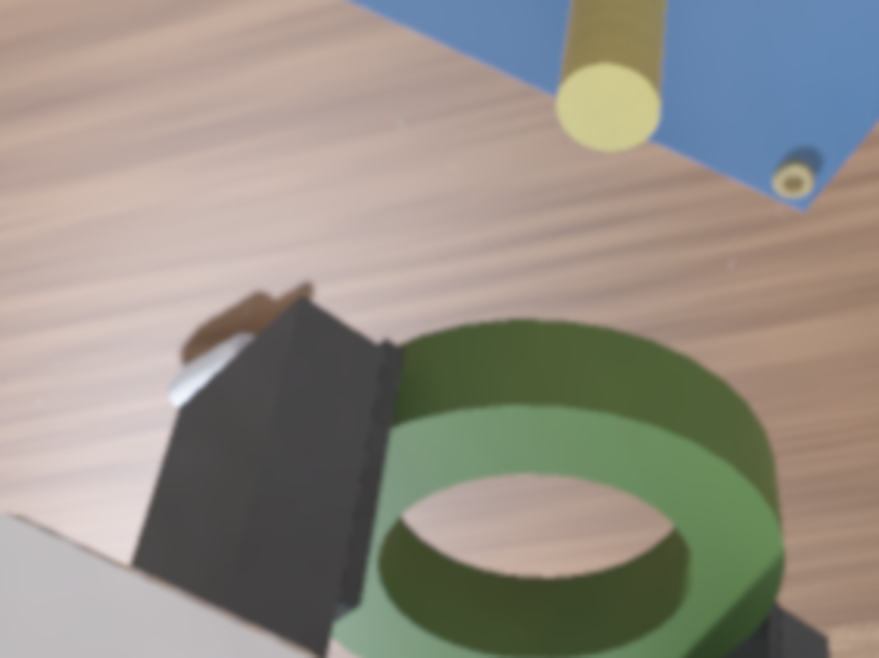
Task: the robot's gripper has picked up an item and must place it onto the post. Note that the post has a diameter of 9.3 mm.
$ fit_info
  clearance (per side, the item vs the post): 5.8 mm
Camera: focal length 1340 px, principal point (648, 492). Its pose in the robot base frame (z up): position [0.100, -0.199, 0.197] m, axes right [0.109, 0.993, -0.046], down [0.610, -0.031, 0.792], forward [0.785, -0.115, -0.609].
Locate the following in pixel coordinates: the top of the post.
(608, 108)
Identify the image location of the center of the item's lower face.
(540, 488)
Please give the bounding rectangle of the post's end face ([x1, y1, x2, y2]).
[556, 64, 659, 150]
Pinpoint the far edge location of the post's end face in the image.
(603, 150)
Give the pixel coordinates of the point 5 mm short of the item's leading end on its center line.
(537, 546)
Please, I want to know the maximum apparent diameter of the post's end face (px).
103 px
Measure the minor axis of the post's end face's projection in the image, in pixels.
86 px
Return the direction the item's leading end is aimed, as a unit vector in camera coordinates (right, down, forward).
[-0.02, -0.77, 0.63]
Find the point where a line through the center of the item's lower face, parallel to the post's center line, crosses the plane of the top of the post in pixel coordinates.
(586, 102)
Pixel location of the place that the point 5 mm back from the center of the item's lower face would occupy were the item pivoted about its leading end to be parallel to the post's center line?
(533, 547)
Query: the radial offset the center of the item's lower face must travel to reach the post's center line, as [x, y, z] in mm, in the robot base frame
[0.9, 1.8, 0.0]
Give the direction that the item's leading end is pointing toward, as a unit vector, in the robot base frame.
[0.02, -0.07, -1.00]
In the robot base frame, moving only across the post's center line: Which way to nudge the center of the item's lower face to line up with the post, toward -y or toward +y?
+y
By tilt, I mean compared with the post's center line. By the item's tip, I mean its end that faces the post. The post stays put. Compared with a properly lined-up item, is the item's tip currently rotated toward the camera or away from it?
The tip is rotated 2.2° away from the camera.
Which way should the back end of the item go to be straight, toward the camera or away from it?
Away from the camera, by 2.2°.
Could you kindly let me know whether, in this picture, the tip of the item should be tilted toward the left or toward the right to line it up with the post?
The tip should be tilted toward the right.
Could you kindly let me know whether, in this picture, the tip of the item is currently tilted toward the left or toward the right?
The tip is tilted toward the left.
